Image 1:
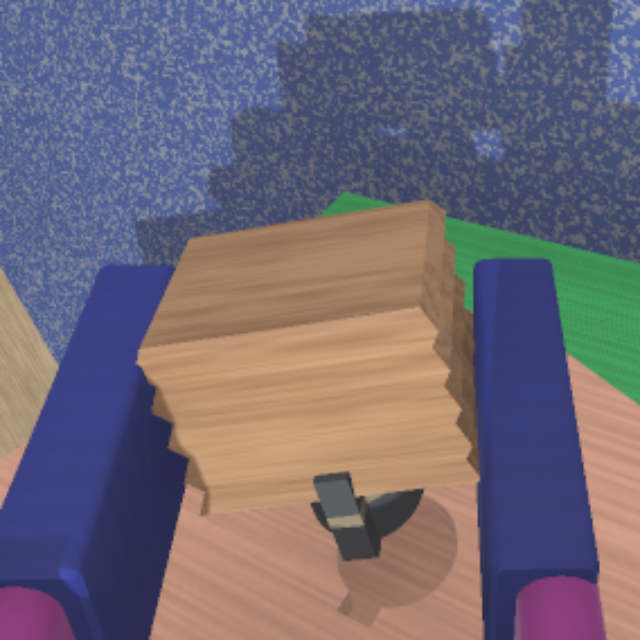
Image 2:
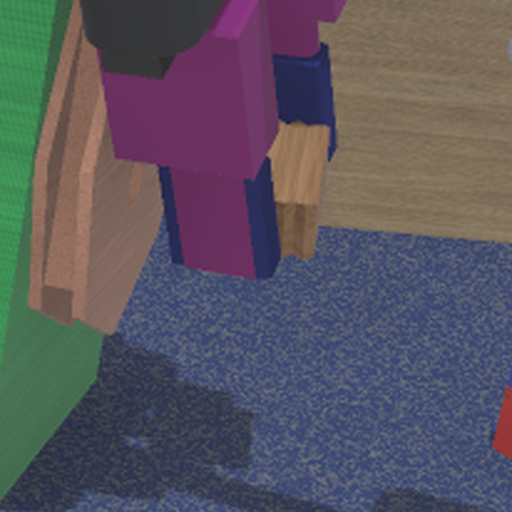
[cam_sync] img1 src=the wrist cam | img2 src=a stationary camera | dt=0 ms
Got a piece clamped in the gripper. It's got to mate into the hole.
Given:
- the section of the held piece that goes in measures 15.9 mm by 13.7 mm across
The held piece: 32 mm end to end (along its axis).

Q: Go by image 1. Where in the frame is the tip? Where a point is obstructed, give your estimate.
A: (373, 491)

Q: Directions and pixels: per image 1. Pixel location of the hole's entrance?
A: (397, 545)

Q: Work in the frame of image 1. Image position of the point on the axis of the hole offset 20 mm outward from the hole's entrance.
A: (375, 418)

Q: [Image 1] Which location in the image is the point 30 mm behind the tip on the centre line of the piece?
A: (300, 288)

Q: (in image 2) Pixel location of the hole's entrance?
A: (136, 178)

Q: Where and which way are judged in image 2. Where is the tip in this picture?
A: (182, 179)

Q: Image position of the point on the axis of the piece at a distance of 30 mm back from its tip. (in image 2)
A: (311, 190)

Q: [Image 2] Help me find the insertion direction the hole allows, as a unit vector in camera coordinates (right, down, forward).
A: [-0.92, -0.22, 0.32]

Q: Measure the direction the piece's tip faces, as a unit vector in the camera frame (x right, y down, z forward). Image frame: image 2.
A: [-0.96, -0.11, 0.27]

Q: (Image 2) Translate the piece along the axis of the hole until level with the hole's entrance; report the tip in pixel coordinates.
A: (137, 170)

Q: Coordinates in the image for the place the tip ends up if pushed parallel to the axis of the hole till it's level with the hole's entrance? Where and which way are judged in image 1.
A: (385, 560)

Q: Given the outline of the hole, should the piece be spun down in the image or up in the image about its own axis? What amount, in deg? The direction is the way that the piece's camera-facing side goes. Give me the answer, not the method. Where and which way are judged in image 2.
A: up, 26 degrees

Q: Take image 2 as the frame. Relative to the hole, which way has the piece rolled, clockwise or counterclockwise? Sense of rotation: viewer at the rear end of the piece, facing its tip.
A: counterclockwise

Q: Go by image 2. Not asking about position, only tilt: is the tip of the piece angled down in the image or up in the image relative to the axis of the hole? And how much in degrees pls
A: down, 6 degrees

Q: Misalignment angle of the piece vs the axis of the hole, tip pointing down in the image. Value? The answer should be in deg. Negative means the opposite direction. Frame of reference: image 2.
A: 6

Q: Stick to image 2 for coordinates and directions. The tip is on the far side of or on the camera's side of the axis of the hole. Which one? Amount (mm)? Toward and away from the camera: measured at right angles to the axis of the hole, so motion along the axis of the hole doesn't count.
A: camera's side, 0.3 mm

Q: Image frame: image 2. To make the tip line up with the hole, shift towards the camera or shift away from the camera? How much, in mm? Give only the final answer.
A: away, 0.3 mm

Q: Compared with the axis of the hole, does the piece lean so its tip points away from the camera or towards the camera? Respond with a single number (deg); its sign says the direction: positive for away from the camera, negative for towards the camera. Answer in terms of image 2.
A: -4

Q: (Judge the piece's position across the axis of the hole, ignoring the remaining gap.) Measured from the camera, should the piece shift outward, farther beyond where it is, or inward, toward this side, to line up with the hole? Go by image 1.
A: Outward
